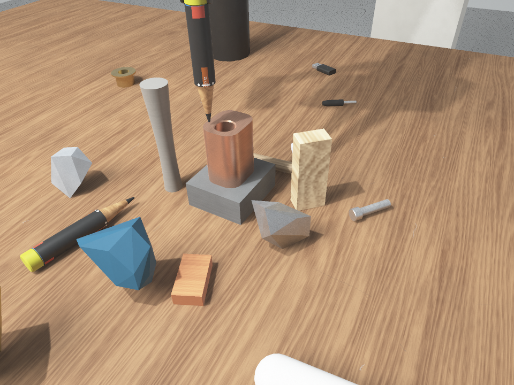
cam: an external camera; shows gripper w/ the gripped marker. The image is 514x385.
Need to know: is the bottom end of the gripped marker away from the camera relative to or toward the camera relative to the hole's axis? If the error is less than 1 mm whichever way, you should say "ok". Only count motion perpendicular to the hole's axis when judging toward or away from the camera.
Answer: away
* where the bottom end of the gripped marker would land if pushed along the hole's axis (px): [209, 124]
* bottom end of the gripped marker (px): [209, 121]
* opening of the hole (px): [224, 125]
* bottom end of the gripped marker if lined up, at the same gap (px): [224, 123]
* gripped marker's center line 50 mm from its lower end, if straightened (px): [203, 65]
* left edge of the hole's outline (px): [214, 126]
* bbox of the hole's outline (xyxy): [214, 120, 235, 131]
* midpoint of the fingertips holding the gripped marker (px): [196, 3]

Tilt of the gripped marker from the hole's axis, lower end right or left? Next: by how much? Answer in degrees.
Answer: 0 degrees
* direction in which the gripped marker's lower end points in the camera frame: [0.01, 0.78, 0.63]
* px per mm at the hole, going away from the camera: 0.6
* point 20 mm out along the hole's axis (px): [223, 104]
